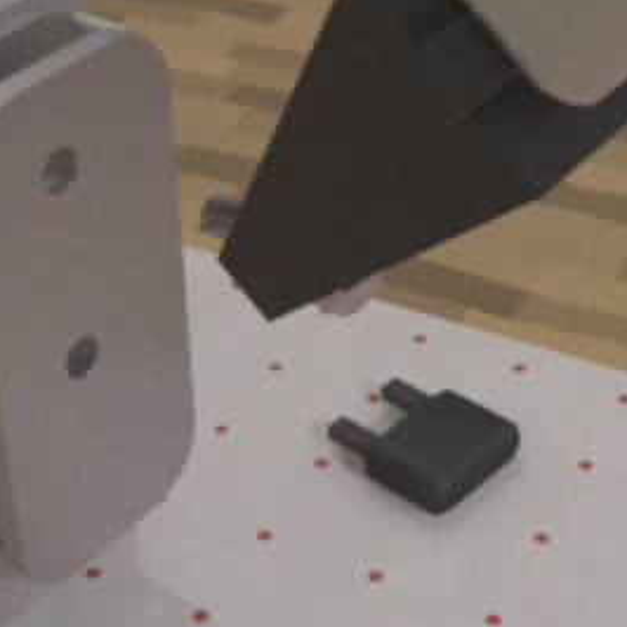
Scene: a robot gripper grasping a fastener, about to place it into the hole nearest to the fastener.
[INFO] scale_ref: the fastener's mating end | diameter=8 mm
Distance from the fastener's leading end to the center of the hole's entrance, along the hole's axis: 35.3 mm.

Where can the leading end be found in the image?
(212, 211)

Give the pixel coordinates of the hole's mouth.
(59, 171)

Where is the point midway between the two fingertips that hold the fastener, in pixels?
(285, 258)

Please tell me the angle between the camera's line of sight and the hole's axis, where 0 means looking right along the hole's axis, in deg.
51

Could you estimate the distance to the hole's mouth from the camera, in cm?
31.6 cm

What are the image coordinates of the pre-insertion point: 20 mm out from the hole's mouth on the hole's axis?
(138, 202)

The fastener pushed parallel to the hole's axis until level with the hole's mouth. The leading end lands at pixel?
(69, 156)

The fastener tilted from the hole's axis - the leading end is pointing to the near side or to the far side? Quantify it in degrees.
1° to the far side

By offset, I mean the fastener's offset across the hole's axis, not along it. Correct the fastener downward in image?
Yes

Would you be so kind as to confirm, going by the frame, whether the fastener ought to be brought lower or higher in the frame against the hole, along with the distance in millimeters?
Lower, 3.3 mm
